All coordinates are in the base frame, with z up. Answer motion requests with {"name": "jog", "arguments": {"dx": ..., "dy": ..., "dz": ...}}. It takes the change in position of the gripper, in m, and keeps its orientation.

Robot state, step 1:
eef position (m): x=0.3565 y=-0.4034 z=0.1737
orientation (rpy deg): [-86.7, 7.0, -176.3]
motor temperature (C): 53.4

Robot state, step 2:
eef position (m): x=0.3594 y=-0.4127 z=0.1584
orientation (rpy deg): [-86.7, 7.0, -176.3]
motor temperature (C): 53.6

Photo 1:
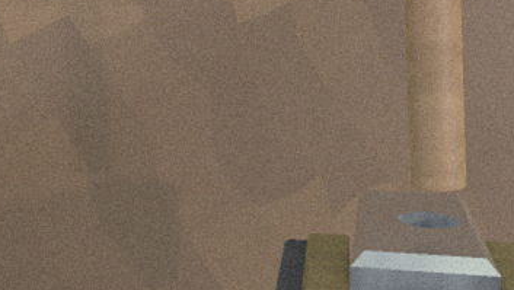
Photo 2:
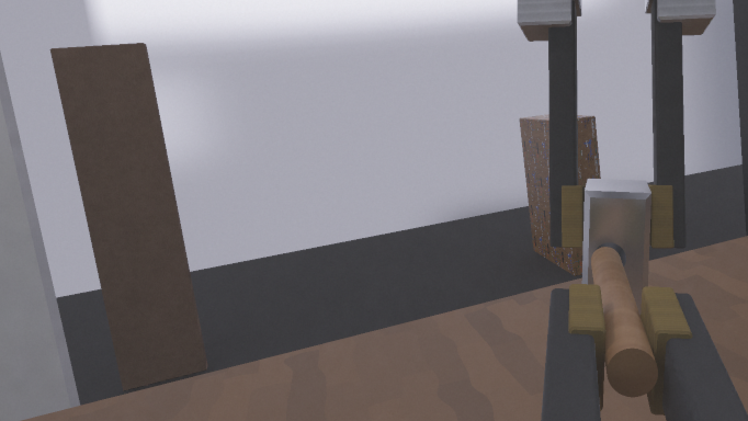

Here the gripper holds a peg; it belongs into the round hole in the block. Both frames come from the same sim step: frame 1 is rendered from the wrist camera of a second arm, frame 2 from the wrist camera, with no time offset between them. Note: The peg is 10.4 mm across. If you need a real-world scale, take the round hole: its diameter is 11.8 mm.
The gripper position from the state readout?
x=0.3594 y=-0.4127 z=0.1584
